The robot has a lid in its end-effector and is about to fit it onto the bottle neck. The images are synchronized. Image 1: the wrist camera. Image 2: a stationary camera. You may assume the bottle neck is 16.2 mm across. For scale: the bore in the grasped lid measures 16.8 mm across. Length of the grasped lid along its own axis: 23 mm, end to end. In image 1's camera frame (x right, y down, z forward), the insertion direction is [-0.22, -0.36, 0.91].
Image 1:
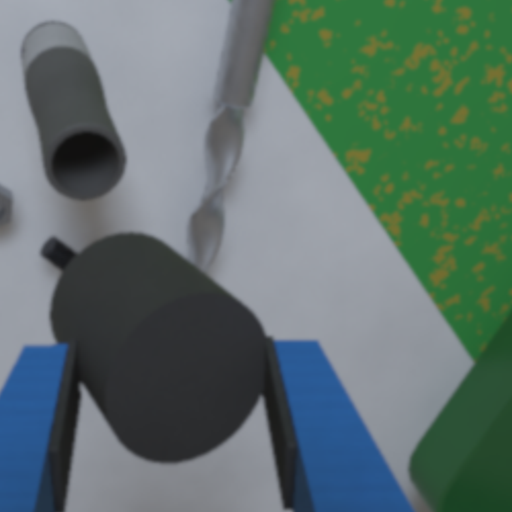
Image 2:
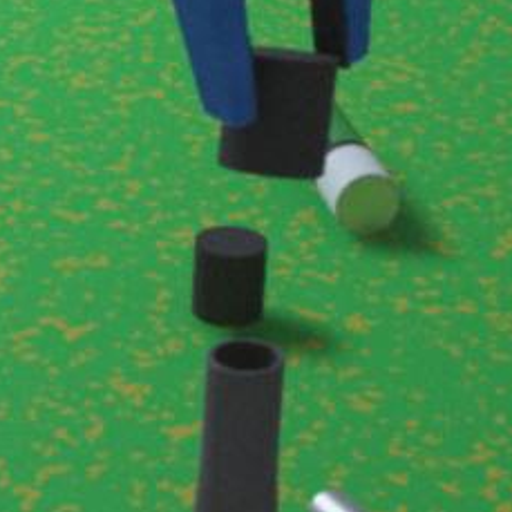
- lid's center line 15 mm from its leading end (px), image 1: (163, 349)
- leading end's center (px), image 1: (121, 302)
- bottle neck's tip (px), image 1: (85, 163)
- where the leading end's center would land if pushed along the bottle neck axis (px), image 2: (257, 362)
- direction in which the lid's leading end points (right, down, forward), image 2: [-0.11, 0.97, 0.21]
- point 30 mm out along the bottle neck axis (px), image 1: (107, 237)
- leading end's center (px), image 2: (270, 169)
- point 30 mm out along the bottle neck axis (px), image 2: (254, 222)
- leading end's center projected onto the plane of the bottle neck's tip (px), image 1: (86, 179)
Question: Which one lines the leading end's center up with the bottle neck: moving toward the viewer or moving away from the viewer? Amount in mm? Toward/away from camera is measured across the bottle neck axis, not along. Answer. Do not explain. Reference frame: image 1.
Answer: 3.5 mm toward
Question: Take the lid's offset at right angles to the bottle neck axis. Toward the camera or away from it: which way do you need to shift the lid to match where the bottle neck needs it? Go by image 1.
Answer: Toward
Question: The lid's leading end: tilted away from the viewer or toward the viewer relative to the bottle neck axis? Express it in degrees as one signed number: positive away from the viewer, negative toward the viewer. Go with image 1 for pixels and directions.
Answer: 6
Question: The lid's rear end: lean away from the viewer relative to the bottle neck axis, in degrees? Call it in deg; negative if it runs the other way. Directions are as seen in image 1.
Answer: -6
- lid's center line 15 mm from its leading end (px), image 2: (279, 93)
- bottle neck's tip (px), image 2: (245, 356)
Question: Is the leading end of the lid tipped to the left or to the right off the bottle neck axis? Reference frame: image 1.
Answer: left
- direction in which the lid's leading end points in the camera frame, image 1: [-0.42, -0.19, 0.89]
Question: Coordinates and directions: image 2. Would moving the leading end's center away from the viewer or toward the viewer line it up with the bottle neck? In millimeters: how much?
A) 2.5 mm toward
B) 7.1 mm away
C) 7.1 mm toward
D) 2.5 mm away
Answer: D
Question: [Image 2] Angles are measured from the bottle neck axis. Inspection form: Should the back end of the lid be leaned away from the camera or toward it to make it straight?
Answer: The back end should be leaned 15° toward the camera.
